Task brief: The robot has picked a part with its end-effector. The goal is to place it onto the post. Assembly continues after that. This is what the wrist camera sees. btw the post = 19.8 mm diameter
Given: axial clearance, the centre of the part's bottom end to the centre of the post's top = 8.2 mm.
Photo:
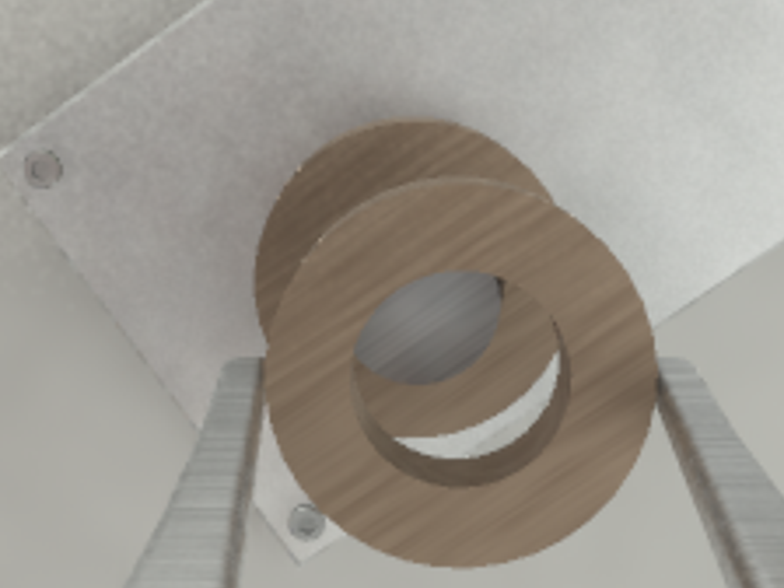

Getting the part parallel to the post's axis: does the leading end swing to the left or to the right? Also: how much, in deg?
1.5 degrees left

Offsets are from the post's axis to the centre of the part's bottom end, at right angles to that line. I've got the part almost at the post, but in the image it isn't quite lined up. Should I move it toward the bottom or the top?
top

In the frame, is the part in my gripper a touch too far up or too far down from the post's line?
down
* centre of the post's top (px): (418, 305)
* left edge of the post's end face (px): (337, 305)
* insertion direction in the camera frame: [0.00, -0.22, 0.98]
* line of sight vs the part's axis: 10.7 degrees
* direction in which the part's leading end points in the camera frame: [0.03, -0.18, 0.98]
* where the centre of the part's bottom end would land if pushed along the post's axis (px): (451, 344)
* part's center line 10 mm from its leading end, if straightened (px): (461, 378)
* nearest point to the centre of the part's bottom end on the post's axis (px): (421, 318)
